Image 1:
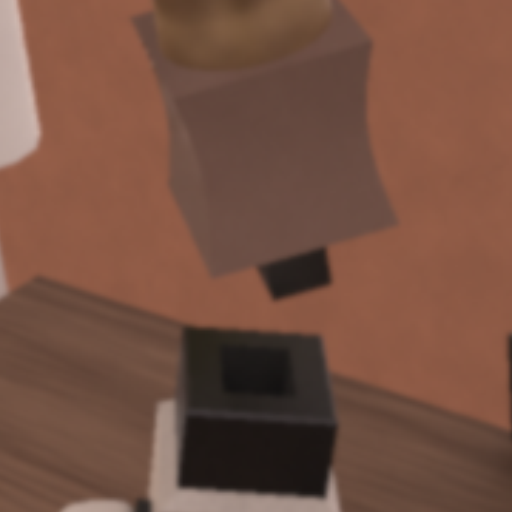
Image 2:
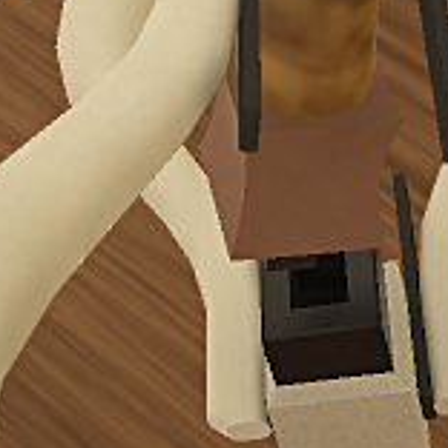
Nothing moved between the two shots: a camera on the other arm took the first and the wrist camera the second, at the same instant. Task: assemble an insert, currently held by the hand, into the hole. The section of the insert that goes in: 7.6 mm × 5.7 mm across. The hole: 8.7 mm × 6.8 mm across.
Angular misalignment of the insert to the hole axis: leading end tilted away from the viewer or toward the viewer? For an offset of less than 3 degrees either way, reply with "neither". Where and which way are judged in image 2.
neither

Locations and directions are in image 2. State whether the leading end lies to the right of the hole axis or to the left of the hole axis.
Left

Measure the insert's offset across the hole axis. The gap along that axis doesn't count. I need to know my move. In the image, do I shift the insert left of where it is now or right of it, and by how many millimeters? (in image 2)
Right of it, 2.8 mm

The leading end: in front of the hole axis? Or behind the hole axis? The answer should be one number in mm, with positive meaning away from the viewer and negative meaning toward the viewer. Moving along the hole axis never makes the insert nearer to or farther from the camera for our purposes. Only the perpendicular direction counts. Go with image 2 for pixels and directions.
-2.4

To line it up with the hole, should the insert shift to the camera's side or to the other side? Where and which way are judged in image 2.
the other side

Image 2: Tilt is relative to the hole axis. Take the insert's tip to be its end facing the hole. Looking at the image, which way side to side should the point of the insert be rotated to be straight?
Right

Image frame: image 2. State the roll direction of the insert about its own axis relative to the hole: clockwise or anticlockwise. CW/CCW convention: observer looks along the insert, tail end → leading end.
Anticlockwise

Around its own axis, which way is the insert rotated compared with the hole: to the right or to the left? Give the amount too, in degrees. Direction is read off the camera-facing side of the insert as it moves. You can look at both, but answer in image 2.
Right, 11.5 degrees
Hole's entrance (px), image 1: (257, 370)
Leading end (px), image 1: (291, 273)
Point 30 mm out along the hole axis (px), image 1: (295, 74)
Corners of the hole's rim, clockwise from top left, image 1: (219, 344), (289, 349), (296, 397), (223, 392)
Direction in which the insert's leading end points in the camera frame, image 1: [0.24, 0.81, 0.54]
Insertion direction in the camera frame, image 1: [-0.04, 0.86, 0.50]
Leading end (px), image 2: (283, 245)
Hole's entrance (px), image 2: (317, 275)
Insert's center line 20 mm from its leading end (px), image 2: (298, 110)
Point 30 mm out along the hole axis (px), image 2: (266, 94)
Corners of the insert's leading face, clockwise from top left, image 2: (251, 223), (300, 219), (316, 268), (265, 273)
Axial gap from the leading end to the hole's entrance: 9.1 mm
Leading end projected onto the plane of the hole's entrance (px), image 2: (298, 297)
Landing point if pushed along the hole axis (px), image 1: (280, 356)

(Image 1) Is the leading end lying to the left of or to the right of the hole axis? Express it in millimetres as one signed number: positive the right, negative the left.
2.0
